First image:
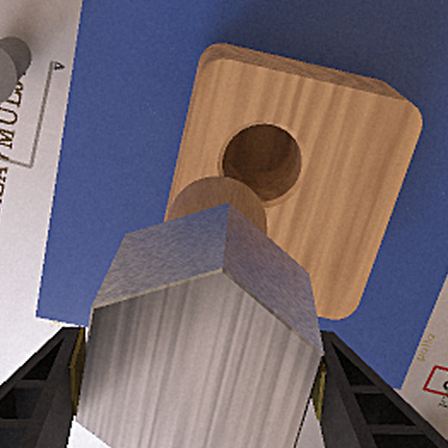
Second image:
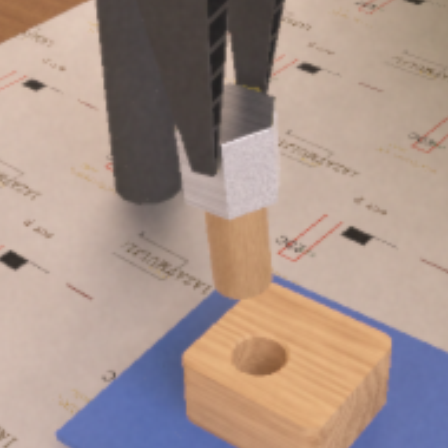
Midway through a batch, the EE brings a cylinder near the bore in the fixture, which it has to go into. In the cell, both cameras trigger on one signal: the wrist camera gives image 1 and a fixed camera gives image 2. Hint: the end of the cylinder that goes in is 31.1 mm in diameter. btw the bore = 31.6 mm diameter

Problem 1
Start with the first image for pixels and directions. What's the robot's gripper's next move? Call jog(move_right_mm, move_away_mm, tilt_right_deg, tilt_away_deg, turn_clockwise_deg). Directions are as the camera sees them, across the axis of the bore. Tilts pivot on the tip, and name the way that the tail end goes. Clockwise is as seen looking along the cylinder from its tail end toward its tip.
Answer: jog(19.2, 4.4, 3, 3, 0)
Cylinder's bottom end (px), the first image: (217, 225)
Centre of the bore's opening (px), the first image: (262, 165)
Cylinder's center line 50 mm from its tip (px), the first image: (208, 284)
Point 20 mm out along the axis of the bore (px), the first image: (266, 179)
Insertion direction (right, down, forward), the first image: [0.01, -0.45, 0.89]
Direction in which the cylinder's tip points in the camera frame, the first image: [0.07, -0.42, 0.90]
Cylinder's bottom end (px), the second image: (242, 278)
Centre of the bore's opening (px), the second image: (259, 353)
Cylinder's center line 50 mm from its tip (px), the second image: (235, 204)
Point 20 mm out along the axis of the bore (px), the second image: (258, 328)
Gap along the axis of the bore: 72.2 mm
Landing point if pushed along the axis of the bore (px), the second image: (244, 376)
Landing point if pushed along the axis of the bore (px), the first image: (212, 163)
